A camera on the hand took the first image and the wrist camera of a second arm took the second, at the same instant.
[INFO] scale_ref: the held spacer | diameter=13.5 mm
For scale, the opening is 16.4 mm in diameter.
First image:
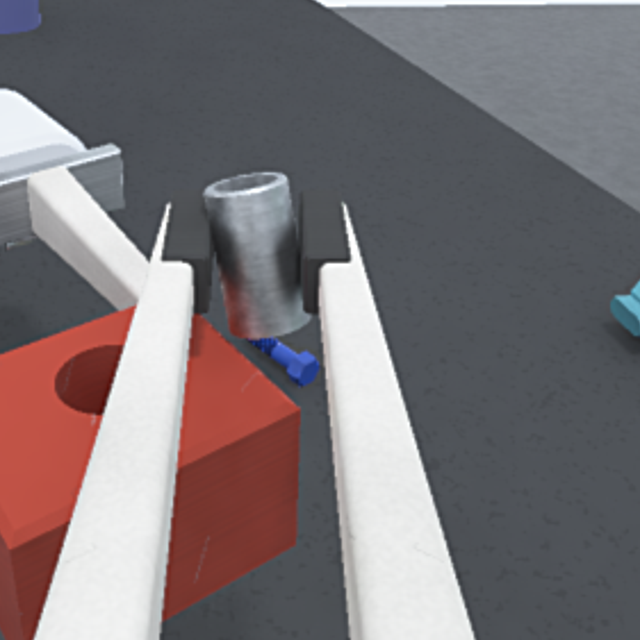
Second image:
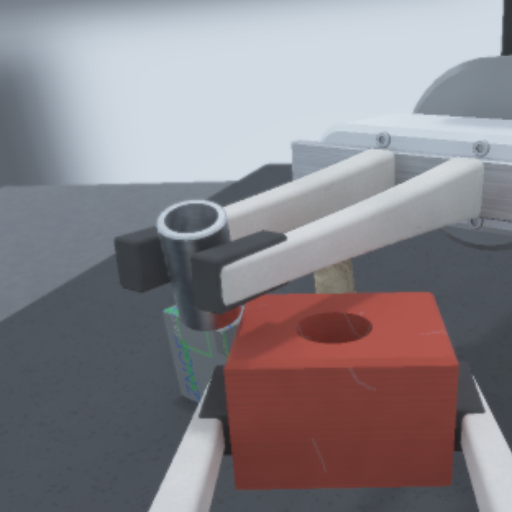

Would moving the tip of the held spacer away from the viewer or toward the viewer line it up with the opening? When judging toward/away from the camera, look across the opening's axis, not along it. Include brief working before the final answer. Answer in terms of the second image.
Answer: The second image: tip at [210, 310], opening at [334, 327]
The first image: tip at [269, 322], opening at [108, 377]
Let g be the gap along the axis, d the offset away from the second image's camera, and s the offset to the right in the second image
s ≈ -26.0 mm
In the second image it looks 4.2 mm out along the axis: 0.91 g + 0.4 d + 0.04 s = 4.2
In the first image it looks 5.6 mm out along the axis: 0.78 g - 0.55 d - 0.31 s = 5.6
Solving: g = 2.3 mm, d = 7.8 mm
Answer: Toward
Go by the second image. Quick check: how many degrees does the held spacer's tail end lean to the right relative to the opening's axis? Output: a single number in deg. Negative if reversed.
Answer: -3
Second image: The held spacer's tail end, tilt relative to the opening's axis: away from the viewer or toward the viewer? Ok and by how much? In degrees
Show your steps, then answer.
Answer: If it were straight, the held spacer would be seen about 68° from end-on
It's seen about 50° from end-on
Its tail end leans 68 - 50 = 18° toward the viewer, so its tip points away from the viewer
Answer: 18 deg toward
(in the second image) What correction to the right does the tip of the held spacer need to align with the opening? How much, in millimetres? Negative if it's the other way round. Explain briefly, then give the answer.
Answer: Tip at [210, 310], opening at [334, 327]
Gap along the axis ≈ 2.3 mm
Pushed straight in, it lands at [211, 320]
Its miss has a component of 121.8 px to the left
Scale that way ≈ 4.69 px/mm
Offset = 121.8 / 4.69 = 26.0 mm
Answer: 26.0
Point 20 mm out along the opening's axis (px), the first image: [99, 267]
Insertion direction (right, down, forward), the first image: [-0.01, 0.90, 0.43]
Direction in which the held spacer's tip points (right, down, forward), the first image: [0.17, 0.97, 0.17]
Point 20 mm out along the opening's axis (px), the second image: [332, 235]
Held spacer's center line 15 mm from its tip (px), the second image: [198, 254]
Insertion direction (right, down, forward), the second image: [0.01, 0.91, 0.41]
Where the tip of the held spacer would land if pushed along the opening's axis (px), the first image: [269, 333]
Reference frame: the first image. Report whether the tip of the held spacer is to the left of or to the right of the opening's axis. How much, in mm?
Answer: 25.6 mm right
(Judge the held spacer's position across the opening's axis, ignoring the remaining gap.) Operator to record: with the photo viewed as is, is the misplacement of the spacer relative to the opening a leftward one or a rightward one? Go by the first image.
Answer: Rightward
